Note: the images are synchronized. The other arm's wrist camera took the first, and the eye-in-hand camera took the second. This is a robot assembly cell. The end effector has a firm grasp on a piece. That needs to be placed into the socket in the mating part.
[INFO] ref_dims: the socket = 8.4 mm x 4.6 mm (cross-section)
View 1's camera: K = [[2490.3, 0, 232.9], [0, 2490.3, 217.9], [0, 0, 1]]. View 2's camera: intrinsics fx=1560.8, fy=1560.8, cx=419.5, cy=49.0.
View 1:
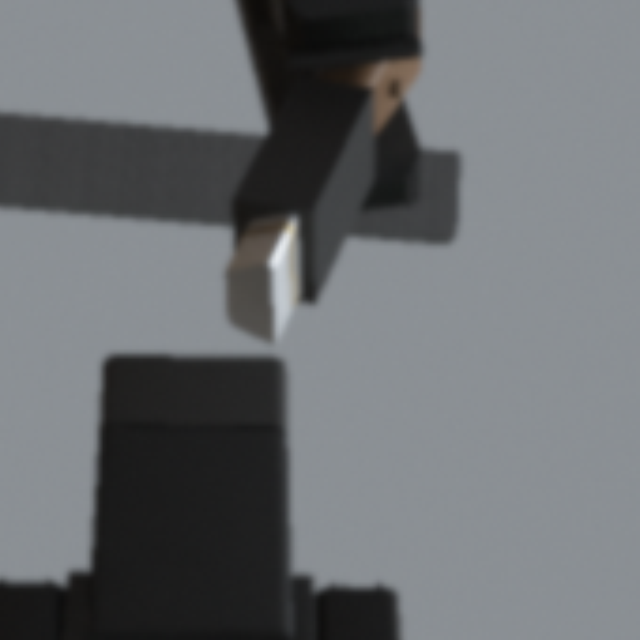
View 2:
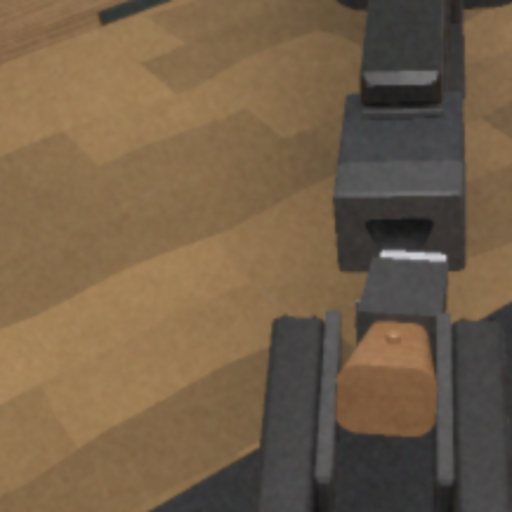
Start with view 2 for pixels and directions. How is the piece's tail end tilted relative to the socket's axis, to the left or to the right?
Left
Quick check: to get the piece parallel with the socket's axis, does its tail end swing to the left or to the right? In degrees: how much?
3 degrees right
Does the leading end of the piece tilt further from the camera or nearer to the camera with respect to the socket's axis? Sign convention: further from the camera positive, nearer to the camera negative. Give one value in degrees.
17
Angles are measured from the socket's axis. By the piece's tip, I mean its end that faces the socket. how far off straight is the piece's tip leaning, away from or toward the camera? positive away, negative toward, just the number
+17°
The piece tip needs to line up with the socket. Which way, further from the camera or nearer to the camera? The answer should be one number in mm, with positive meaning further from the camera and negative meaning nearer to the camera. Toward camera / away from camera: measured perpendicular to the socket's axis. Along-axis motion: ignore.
4.0
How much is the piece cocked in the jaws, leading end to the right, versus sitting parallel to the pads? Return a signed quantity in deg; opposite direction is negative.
4
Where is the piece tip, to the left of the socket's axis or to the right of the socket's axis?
Right
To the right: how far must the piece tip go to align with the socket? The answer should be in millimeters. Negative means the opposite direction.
-1.8
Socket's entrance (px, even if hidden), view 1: [193, 438]
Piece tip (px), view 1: [249, 301]
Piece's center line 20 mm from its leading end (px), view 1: [327, 145]
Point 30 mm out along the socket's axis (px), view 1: [198, 164]
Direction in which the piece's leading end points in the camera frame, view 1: [-0.30, 0.57, -0.76]
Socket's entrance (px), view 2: [399, 234]
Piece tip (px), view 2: [413, 267]
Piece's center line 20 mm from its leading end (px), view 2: [399, 333]
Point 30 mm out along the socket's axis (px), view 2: [390, 402]
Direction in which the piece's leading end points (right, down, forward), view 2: [0.07, -0.20, 0.98]
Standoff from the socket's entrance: 11.6 mm
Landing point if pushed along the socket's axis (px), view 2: [416, 208]
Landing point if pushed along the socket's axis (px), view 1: [250, 416]
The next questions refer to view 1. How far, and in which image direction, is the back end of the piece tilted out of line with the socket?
17° to the right
